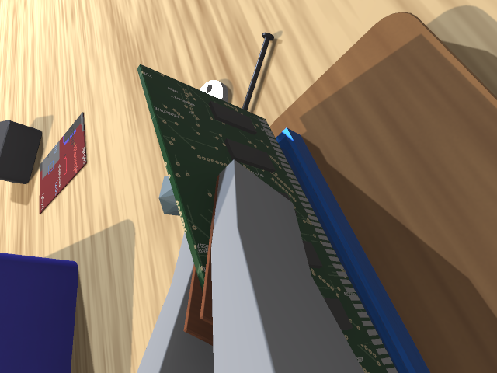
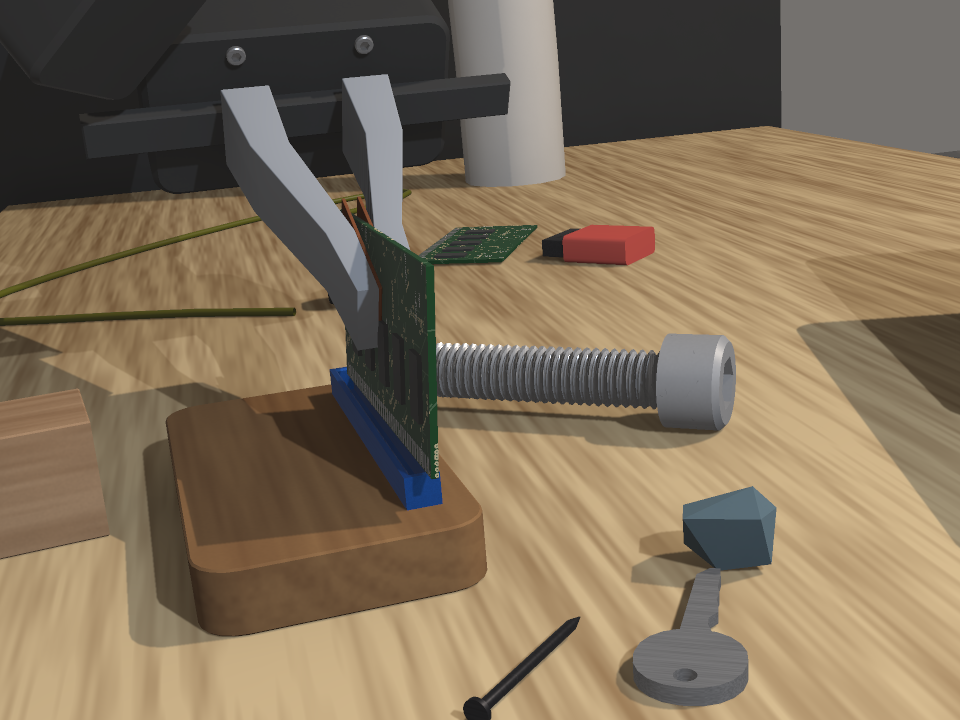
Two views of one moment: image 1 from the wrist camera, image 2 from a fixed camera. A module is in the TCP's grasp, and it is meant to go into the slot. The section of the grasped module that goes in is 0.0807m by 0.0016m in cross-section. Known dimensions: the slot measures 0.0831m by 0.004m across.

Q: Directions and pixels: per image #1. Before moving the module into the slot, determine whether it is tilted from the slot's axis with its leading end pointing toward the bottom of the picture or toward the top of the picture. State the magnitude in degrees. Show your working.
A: Leading end at (320, 228)
30 mm back along its center line: (230, 209)
If it were straight, that would be at (236, 203)
The difference has a component of 7.2 px toward the bottom of the picture
At about 4.99 px/mm, that's 7.2 / 4.99 = 1.4 mm
Its tail end leans asin(1.4 / 30) = 3° that way, so its leading end points toward the top of the picture
So: up, 3 degrees

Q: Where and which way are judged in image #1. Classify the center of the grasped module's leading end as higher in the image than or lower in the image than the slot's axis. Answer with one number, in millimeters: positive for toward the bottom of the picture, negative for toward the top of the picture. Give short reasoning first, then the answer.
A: Leading end at (320, 228), slot at (341, 262)
Gap along the axis ≈ 1.4 mm
Pushed straight in, it lands at (323, 229)
Its miss has a component of 27.7 px toward the top of the picture
Scale that way ≈ 4.09 px/mm
Offset = 27.7 / 4.09 = 6.8 mm
So: -6.8

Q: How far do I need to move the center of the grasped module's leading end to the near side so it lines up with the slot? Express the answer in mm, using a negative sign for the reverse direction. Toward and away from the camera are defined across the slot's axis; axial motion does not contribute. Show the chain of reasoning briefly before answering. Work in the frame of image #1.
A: Image #1: leading end at (320, 228), slot at (341, 262)
Image #2: leading end at (386, 419), slot at (377, 413)
Let g be the gap along the axis, d the offset away from image #1's camera, and s the offset downward in image #1
s ≈ -6.8 mm
In image #1 it looks 6.5 mm out along the axis: 0.52 g + 0.85 d + 0.05 s = 6.5
In image #2 it looks -1.7 mm out along the axis: 0.95 g - 0.18 d + 0.26 s = -1.7
Solving: g = 1.4 mm, d = 7.2 mm
So: 7.2

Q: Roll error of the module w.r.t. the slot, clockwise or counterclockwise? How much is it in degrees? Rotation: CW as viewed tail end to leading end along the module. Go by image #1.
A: counterclockwise, 1 degree

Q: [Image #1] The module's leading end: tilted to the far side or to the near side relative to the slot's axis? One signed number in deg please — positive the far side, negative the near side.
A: -3

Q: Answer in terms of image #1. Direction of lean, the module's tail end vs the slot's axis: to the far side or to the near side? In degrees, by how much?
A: far side, 3 degrees
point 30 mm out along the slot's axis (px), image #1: (258, 245)
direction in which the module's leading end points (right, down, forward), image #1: [0.72, 0.19, 0.67]
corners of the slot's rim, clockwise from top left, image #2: (337, 369), (351, 367), (429, 470), (410, 474)
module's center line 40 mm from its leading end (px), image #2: (381, 245)
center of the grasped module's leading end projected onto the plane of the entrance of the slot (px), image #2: (387, 425)
